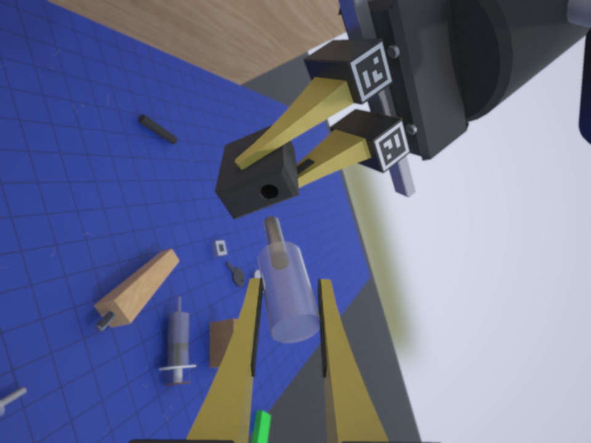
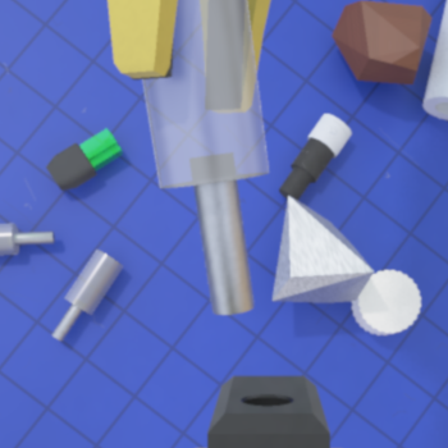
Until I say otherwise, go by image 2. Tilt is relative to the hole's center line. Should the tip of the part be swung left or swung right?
It should be swung left.

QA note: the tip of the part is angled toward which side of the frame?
Right

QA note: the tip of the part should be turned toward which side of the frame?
Left

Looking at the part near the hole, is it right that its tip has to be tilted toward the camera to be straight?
Yes

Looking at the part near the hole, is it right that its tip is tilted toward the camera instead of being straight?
No

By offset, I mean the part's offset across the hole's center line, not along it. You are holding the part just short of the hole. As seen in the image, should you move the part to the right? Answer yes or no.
Yes

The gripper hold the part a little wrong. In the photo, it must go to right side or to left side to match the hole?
Right side

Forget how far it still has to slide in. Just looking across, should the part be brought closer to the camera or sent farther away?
closer

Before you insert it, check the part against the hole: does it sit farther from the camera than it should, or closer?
Farther
